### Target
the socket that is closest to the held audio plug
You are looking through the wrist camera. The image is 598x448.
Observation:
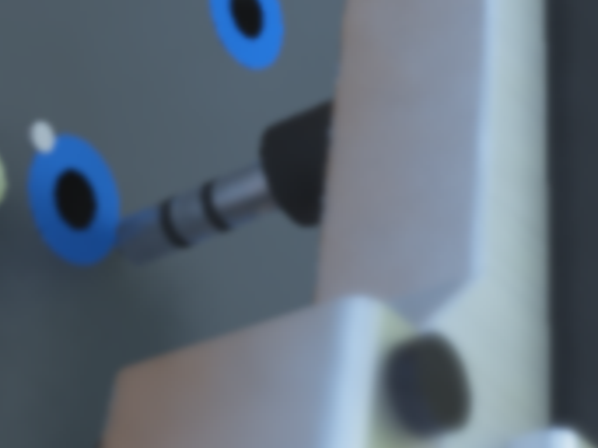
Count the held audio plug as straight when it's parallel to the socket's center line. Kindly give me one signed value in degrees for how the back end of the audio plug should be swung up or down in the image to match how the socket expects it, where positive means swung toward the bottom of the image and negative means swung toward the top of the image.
+7°

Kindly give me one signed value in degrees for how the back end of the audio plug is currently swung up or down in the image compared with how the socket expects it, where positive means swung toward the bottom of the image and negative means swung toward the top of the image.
-7°

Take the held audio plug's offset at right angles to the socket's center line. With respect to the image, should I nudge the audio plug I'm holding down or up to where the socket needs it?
up

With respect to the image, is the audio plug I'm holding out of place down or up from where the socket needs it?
down

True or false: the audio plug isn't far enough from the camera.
False

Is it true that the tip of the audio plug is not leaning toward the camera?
No

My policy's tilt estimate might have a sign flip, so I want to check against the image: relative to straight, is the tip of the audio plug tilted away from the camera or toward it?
The tip is tilted toward the camera.

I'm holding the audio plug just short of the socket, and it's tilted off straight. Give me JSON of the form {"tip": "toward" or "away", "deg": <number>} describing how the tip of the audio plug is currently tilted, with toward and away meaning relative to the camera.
{"tip": "toward", "deg": 4}
